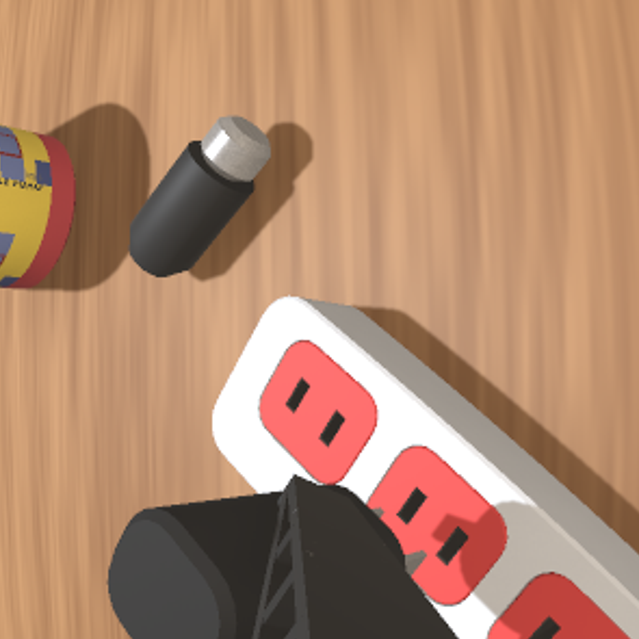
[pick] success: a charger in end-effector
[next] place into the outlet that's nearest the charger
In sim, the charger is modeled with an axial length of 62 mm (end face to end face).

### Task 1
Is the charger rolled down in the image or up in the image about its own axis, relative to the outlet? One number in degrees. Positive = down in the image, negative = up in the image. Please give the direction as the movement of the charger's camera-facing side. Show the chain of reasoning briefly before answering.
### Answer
Across its tip, its midline runs from (372, 518) to (419, 566)
Matched to the outlet, that would run from (372, 518) to (419, 566)
So it's rolled about 0°
So: 0
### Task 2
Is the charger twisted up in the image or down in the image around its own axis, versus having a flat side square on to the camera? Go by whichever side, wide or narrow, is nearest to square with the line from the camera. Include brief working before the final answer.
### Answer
Across its tip, its midline runs from (372, 518) to (419, 566)
Square to the camera, that would run from (387, 507) to (405, 576)
So it's rolled about 34° up in the image
So: Up
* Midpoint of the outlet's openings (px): (431, 525)
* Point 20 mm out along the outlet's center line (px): (380, 539)
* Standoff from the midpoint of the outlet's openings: 12.1 mm
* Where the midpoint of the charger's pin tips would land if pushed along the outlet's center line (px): (426, 533)
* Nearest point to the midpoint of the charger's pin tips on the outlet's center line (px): (402, 533)
